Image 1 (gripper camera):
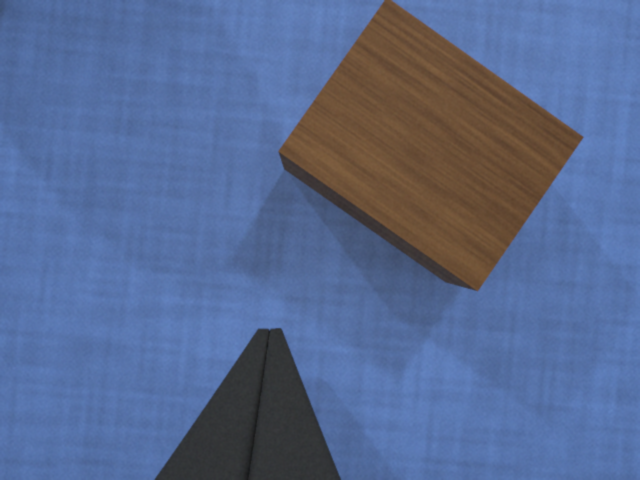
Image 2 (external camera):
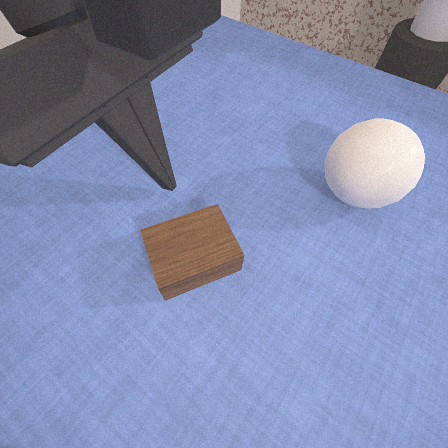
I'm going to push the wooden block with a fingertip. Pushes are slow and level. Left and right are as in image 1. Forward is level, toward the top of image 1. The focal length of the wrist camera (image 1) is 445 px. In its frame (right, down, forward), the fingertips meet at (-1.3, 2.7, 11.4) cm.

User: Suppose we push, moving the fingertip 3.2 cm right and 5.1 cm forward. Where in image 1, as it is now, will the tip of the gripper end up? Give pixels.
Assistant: (394, 147)

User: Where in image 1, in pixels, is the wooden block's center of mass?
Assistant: (419, 154)

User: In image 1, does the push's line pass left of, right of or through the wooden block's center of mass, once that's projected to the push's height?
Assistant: Left of it

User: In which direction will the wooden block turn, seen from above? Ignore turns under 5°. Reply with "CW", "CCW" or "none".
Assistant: CW
